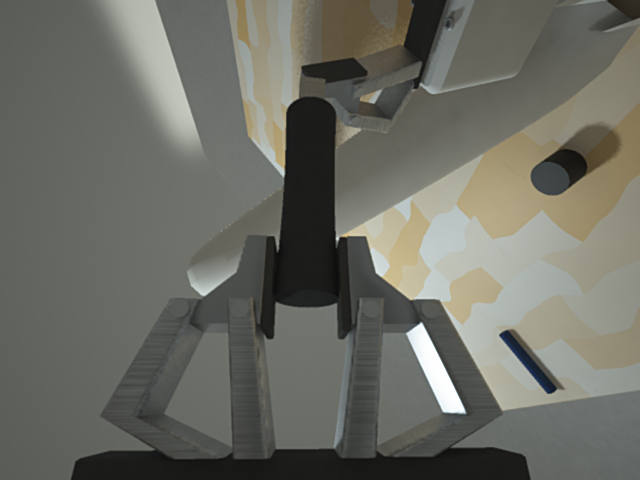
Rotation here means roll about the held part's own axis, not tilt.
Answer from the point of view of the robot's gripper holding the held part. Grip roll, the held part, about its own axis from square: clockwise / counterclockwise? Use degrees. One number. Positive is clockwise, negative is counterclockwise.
4.8

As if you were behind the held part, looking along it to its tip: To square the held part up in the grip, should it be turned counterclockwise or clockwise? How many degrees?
Counterclockwise, 4.8°

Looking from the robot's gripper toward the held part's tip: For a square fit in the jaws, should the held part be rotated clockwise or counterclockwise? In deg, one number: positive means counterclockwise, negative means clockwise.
4.8

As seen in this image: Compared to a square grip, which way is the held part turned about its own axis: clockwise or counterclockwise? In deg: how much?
Clockwise, 4.8°
